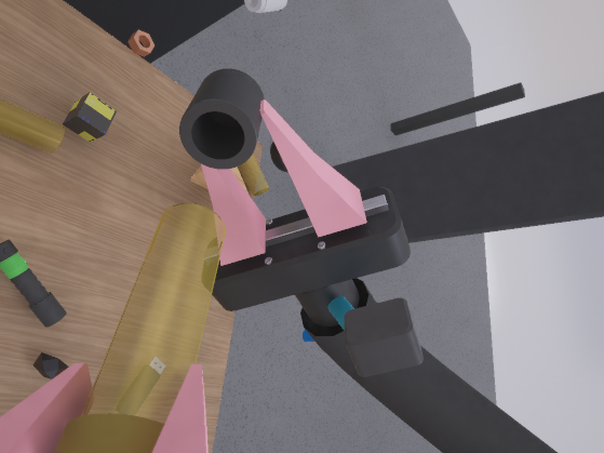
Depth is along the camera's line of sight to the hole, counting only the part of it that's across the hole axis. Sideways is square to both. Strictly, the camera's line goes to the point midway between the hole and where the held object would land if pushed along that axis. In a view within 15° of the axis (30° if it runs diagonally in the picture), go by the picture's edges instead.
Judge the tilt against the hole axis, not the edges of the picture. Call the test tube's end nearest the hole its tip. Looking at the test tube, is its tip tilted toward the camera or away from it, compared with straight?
toward
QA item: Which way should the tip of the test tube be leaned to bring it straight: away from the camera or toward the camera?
The tip should be leaned 5° away from the camera.
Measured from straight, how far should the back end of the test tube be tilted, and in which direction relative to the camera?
5°, toward the camera
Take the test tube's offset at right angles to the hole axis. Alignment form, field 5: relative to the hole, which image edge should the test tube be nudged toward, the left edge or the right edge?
Left edge
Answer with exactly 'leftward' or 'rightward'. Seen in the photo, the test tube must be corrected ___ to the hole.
leftward
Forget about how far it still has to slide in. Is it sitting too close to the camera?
No
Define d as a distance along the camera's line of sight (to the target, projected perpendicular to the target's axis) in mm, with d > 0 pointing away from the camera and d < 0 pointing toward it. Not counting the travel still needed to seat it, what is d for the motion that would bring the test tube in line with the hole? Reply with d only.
-3.8
